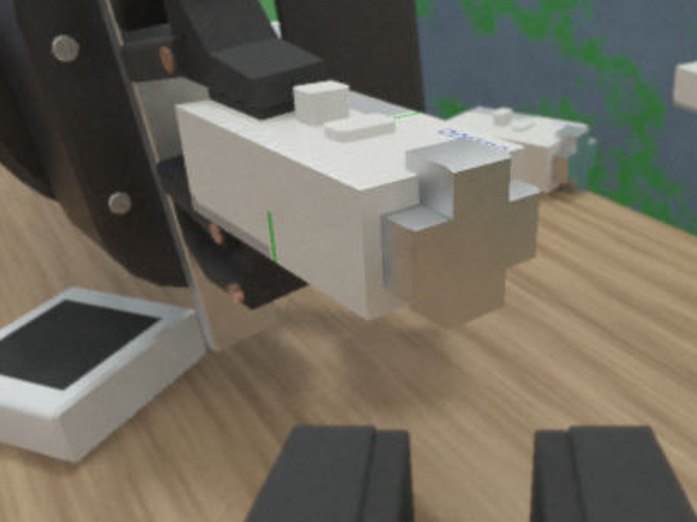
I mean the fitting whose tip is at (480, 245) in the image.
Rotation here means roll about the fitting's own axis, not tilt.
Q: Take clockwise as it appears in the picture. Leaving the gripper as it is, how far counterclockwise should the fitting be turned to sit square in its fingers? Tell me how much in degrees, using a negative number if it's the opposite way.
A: +6

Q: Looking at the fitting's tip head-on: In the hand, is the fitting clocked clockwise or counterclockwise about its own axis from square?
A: Clockwise

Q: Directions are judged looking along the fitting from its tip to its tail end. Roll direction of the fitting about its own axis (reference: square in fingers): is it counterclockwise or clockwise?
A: Clockwise
